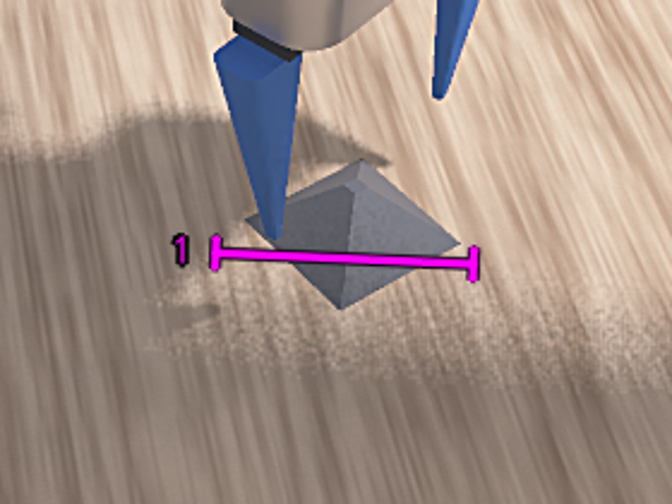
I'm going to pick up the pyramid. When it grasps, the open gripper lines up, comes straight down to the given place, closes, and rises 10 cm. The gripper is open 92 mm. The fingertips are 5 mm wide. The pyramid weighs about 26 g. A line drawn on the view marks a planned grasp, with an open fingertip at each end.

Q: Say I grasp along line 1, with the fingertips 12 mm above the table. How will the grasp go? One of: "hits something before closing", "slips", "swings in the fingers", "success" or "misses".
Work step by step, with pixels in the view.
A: Open fingertips: [215, 252] and [473, 264]
Way in: clear.
Between the pads: nothing. They close 2 mm short of it.
Answer: misses
